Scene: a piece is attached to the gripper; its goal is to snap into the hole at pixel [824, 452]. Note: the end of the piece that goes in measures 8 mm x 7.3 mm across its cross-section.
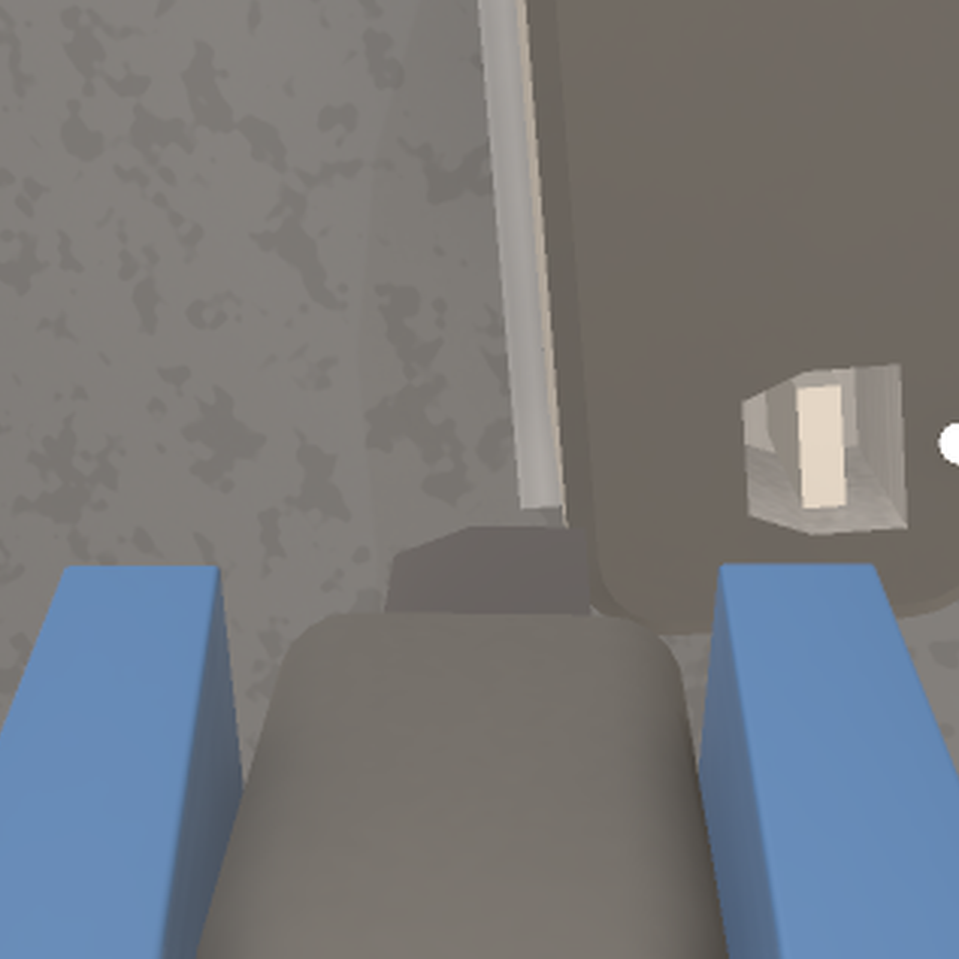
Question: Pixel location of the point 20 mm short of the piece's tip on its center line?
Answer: [472, 931]

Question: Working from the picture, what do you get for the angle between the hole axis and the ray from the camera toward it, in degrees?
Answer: 23°

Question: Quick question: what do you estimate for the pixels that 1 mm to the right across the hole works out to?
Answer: 20.1

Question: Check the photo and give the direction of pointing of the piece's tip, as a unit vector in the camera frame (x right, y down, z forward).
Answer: [0.04, -0.19, 0.98]

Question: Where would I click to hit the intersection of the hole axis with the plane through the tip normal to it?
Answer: [929, 643]

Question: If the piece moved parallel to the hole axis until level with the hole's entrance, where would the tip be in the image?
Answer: [484, 435]

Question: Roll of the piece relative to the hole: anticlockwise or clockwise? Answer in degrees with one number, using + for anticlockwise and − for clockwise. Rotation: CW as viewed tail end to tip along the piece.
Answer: -5

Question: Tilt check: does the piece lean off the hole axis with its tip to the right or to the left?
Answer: Right

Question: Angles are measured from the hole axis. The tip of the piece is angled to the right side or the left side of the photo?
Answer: It is angled to the right side.

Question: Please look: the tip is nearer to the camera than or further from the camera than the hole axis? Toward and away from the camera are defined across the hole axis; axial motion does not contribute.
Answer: Nearer
